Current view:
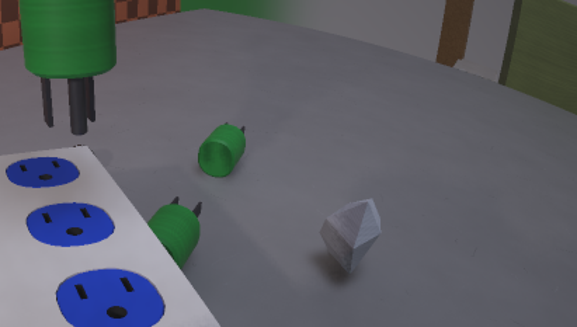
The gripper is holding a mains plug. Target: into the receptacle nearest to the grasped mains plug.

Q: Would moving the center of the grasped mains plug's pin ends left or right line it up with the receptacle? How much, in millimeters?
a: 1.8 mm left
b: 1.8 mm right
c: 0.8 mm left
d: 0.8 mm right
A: a

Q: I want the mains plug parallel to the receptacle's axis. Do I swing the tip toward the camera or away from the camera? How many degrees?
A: 0°

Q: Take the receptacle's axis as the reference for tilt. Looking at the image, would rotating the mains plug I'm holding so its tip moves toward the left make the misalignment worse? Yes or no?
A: No

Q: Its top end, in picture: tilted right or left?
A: left

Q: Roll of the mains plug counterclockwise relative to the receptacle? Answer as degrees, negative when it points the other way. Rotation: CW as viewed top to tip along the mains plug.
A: 0
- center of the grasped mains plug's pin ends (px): [74, 126]
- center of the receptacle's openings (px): [70, 222]
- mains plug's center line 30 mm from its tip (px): [67, 26]
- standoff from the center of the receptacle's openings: 32.0 mm
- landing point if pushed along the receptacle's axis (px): [75, 221]
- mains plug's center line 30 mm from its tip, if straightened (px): [72, 26]
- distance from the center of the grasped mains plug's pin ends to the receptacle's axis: 1.8 mm
